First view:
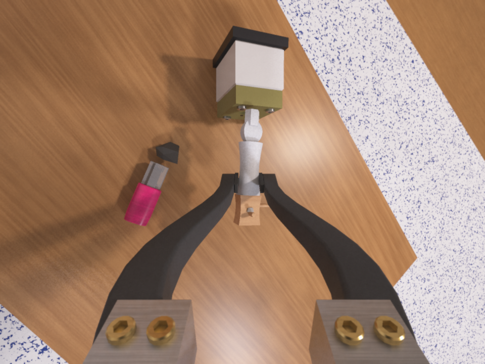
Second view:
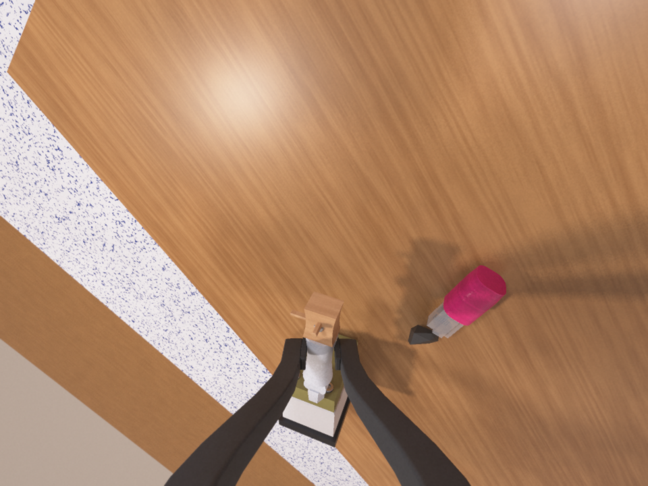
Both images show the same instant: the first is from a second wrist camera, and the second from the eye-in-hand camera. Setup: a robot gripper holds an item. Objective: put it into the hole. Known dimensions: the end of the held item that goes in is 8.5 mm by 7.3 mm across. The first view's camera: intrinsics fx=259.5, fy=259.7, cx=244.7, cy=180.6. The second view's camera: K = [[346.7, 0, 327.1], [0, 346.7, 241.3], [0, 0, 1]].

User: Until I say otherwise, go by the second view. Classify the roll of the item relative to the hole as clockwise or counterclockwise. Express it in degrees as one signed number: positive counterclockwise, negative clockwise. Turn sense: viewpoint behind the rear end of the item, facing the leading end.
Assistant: 1
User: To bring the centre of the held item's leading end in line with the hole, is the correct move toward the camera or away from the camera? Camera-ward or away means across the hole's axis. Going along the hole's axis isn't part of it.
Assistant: away
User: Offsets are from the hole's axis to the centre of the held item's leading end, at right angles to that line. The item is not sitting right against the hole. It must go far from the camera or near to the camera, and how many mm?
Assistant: Far from the camera, by 22.6 mm.
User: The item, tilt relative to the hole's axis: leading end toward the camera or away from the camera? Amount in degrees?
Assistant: 1° away
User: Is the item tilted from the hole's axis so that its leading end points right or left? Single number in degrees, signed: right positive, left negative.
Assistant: -3
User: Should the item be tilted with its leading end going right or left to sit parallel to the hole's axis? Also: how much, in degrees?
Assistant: 3° right
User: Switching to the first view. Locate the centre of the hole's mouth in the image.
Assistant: (245,113)
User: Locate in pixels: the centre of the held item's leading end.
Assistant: (252,110)
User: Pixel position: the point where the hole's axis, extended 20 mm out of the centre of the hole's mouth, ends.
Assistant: (245,144)
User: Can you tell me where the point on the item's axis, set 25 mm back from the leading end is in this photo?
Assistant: (250,154)
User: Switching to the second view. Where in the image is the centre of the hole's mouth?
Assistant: (324,360)
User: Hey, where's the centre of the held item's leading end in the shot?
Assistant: (315,395)
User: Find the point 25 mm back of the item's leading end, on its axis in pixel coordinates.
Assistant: (318,365)
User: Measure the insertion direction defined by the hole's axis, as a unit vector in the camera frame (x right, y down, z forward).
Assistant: [-0.02, 0.81, 0.58]
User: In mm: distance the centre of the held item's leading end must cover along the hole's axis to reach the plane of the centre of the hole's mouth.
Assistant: 3.7 mm
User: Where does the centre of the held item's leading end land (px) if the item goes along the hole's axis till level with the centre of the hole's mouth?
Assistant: (315,399)
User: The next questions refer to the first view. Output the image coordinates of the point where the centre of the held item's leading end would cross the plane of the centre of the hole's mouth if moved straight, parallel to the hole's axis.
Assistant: (252,103)
